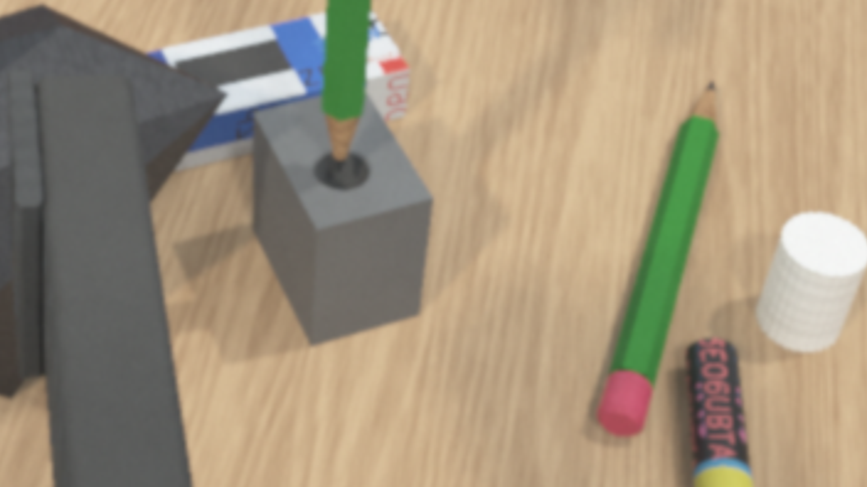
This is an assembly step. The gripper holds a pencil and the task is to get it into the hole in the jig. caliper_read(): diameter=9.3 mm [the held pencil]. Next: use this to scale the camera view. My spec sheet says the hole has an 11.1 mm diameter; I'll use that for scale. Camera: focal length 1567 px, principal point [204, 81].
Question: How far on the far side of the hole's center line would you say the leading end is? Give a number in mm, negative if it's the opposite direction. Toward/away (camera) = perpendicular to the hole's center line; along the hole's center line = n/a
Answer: -0.6
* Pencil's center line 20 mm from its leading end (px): [343, 97]
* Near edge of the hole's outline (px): [340, 188]
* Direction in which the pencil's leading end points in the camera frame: [0.02, 0.74, 0.67]
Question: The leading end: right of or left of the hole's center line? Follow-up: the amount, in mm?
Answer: 0.5 mm left
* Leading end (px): [339, 170]
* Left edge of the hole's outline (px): [314, 167]
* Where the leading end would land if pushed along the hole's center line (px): [339, 170]
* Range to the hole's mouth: 31.9 cm
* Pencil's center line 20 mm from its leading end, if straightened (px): [343, 97]
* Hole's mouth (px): [342, 168]
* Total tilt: 0°
